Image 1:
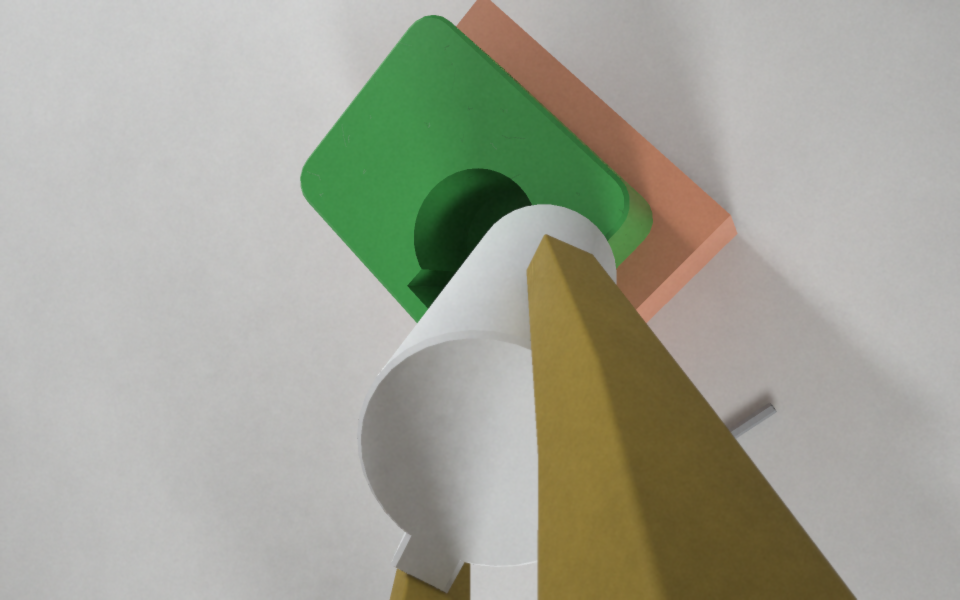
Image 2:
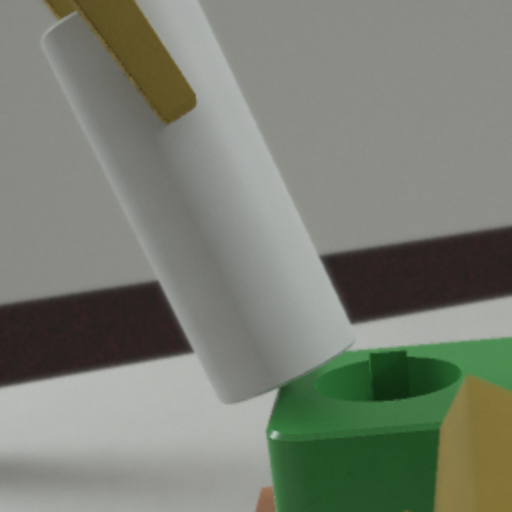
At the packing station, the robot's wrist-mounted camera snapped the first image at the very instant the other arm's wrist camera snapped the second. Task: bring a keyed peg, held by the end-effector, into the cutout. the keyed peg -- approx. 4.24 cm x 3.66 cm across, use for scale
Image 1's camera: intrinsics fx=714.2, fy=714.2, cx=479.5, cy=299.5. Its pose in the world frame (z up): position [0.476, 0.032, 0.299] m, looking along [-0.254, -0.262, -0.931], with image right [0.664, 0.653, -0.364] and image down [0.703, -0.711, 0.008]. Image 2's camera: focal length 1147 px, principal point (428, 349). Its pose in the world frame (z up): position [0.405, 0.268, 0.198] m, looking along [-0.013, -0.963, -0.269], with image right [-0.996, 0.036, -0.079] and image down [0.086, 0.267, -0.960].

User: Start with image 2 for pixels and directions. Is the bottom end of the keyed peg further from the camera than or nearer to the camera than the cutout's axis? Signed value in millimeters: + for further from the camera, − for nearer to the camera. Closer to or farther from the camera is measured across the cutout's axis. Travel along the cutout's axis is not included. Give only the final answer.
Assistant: -6.0
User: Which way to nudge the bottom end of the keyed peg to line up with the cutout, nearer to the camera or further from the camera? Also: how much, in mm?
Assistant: further, 6.0 mm
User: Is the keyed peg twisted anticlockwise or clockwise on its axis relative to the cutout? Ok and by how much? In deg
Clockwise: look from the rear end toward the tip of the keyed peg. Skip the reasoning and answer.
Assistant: anticlockwise, 15°
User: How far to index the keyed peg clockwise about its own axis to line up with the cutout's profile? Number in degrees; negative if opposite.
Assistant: 15
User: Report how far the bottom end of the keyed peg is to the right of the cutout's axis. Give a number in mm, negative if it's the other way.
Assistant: -24.0
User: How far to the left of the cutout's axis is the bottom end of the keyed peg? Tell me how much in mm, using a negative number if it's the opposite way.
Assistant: 24.0
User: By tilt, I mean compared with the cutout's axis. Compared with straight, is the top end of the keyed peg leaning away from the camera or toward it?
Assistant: Away
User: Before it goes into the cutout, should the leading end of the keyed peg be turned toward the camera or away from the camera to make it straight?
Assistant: away
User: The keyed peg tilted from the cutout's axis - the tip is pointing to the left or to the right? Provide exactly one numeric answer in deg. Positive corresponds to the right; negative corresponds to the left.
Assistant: 19
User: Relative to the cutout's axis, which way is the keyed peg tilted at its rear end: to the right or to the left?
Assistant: left
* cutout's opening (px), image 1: (473, 235)
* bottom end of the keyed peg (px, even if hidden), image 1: (544, 274)
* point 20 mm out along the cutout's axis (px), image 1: (444, 229)
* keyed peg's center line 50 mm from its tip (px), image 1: (521, 344)
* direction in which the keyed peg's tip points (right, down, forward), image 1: [0.17, -0.30, 0.94]
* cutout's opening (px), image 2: (388, 378)
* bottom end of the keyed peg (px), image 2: (289, 371)
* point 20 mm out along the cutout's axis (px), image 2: (381, 300)
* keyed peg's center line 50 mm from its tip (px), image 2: (197, 182)
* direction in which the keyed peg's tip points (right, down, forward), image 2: [0.41, 0.89, 0.18]
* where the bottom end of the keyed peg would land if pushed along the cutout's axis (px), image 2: (292, 395)
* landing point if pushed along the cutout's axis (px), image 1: (550, 274)
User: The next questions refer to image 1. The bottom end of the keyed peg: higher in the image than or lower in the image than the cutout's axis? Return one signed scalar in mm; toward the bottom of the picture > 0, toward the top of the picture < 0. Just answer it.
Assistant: 7.2
